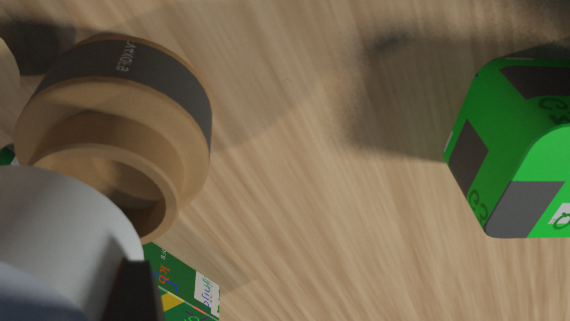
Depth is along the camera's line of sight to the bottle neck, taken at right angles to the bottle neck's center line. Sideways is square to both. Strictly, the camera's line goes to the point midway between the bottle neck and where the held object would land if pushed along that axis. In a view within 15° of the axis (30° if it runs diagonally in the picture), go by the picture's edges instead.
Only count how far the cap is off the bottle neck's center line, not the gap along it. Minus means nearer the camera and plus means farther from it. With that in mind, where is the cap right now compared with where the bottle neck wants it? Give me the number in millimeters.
-5.6 mm
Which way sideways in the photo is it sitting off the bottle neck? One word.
left
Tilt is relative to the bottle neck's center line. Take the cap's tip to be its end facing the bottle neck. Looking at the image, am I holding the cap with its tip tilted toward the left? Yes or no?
No
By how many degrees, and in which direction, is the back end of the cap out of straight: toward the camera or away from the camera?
10°, toward the camera
